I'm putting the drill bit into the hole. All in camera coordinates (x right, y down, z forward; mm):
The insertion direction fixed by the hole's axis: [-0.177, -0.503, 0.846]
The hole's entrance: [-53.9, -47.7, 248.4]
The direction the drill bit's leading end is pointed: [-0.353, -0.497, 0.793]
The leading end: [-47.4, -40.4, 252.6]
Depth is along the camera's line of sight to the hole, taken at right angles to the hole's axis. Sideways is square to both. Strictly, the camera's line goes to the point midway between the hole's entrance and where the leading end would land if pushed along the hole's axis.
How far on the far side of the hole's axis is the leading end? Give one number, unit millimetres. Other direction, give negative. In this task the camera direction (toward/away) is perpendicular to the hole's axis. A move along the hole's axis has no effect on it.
7.8

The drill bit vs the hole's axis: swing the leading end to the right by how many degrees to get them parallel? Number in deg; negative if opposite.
10.6

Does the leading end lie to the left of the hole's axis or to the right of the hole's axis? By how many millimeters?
right, 7.1 mm

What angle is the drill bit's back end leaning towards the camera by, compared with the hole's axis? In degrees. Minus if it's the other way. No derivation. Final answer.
-0.4
